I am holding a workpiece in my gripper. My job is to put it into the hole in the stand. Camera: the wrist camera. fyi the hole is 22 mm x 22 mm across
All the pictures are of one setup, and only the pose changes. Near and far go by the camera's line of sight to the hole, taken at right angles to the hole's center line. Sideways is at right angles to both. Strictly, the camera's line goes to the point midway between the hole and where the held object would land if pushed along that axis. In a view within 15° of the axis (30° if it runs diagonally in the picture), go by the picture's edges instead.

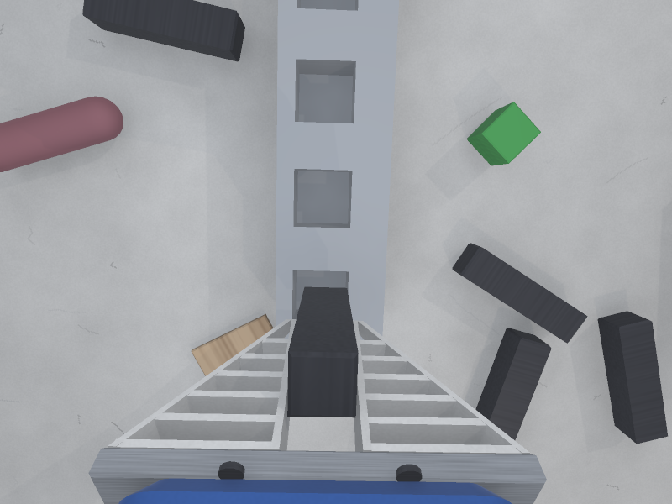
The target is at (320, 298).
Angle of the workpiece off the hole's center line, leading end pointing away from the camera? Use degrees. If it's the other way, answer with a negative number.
0

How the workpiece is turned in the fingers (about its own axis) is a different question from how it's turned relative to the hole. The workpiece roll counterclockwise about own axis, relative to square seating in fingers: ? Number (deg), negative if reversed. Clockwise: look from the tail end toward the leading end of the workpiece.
0

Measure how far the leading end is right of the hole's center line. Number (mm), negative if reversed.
+2.2

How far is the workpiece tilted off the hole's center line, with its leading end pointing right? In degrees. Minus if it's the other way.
0
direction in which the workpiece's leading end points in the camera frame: [-0.02, -0.16, 0.99]

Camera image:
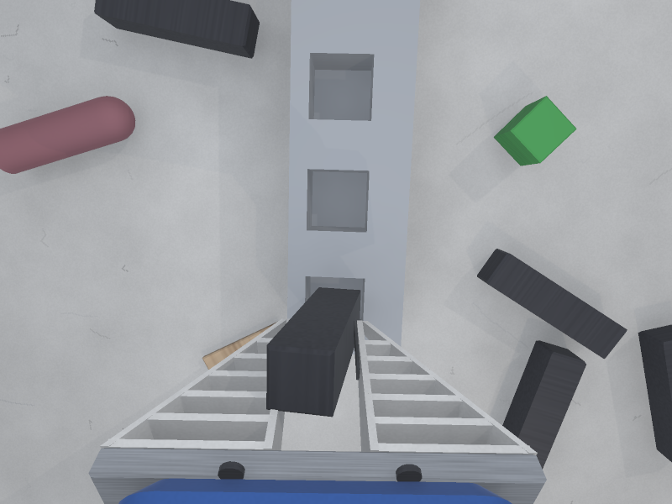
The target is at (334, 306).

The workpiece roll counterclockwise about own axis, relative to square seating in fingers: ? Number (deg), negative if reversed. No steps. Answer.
0

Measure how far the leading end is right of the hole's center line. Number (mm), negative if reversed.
+2.0

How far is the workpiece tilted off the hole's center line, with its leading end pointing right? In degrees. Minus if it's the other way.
+7
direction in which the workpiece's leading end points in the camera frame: [0.16, -0.13, 0.98]

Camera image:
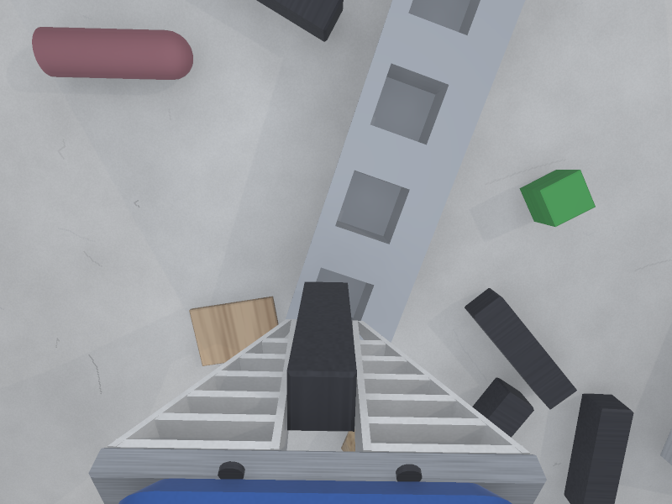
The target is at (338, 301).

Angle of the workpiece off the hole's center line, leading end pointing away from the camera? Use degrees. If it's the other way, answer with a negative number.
-4

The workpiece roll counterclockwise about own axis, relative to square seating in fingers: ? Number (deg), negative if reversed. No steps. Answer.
0

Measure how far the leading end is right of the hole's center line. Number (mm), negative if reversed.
-4.8

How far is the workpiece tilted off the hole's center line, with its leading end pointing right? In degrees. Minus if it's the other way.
0
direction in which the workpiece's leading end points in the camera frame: [-0.01, -0.26, 0.97]

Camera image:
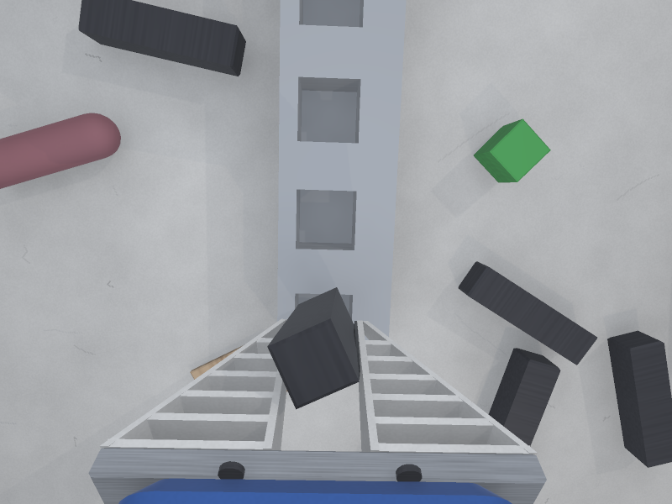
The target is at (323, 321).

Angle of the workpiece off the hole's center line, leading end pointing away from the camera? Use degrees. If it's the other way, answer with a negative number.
+7

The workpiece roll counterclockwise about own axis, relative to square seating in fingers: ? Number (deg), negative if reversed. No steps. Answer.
+26

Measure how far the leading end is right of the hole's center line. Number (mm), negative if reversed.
+1.1

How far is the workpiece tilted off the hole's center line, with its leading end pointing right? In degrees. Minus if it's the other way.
+3
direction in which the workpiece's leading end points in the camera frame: [0.03, -0.03, 1.00]

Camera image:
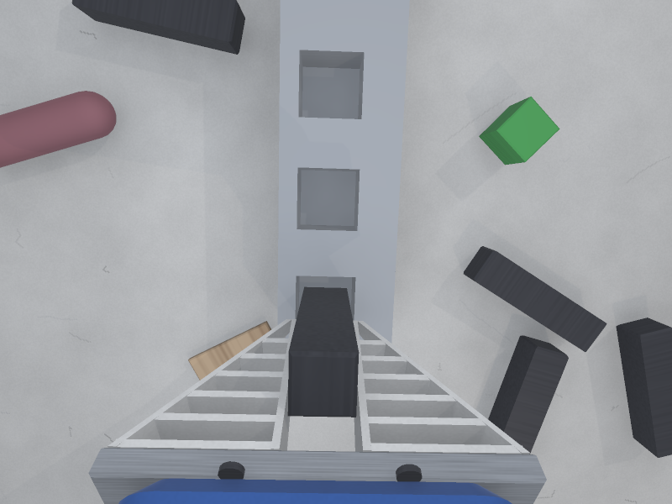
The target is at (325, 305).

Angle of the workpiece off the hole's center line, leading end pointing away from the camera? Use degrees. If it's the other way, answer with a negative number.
0

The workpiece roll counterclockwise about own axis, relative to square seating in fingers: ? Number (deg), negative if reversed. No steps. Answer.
0

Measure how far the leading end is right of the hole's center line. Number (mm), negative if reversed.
0.0

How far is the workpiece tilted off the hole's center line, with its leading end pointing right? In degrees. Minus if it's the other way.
0
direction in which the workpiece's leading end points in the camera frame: [-0.02, -0.15, 0.99]

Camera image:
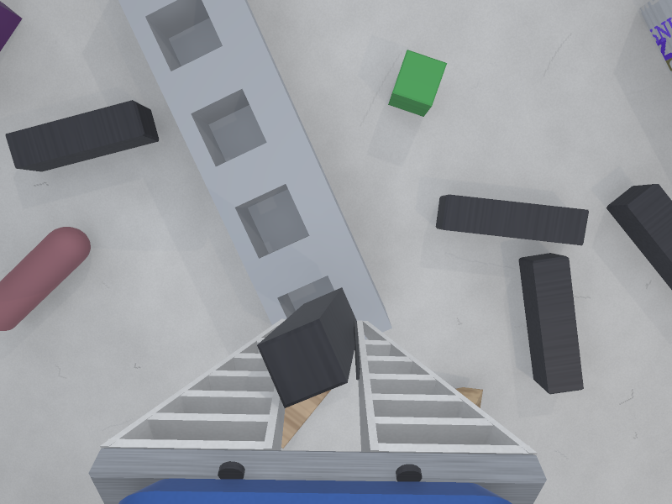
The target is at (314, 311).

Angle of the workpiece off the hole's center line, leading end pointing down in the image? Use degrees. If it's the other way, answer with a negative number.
+4

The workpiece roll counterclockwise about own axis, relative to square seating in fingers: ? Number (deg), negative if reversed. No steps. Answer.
+25

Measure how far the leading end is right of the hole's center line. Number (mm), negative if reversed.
+7.5

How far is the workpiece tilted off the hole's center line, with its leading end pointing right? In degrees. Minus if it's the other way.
+4
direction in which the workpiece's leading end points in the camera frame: [0.10, -0.03, 0.99]

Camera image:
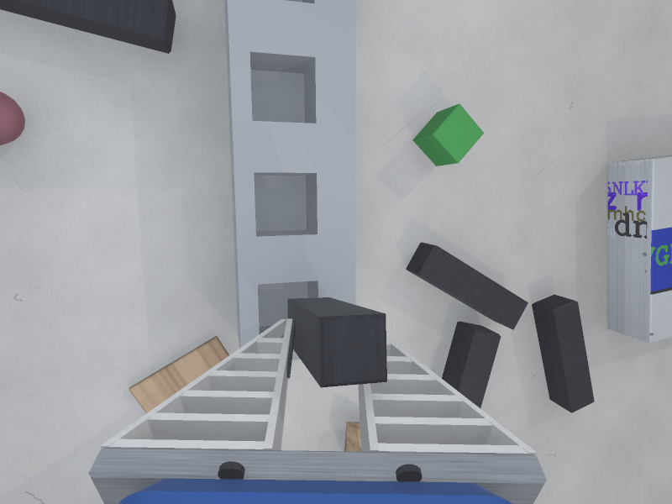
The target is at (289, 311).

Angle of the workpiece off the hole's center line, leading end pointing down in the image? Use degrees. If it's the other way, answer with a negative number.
+10

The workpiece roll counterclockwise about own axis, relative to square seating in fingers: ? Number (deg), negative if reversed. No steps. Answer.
+3

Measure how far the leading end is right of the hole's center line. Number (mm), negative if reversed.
+6.7

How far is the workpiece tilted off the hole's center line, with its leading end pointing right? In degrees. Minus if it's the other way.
+2
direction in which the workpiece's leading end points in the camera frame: [-0.23, 0.04, 0.97]

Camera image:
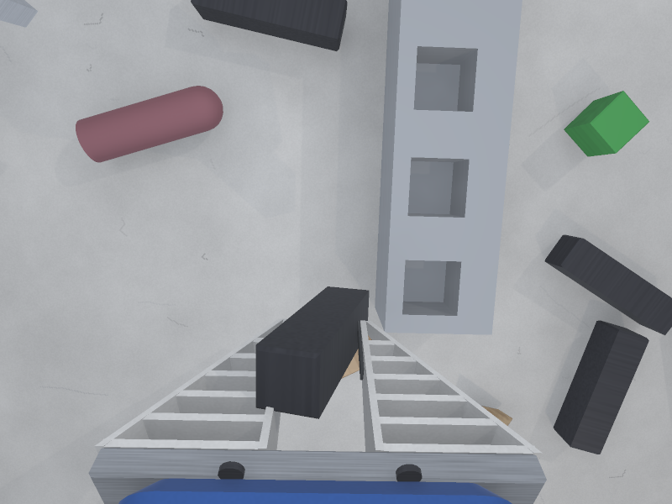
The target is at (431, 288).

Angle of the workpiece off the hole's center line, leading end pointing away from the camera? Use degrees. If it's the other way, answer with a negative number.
+8

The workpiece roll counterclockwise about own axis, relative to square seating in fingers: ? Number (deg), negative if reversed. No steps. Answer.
0

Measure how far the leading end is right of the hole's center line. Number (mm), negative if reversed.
-31.2

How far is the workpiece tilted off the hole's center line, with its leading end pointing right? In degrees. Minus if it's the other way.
+14
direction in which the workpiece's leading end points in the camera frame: [0.26, -0.15, 0.96]
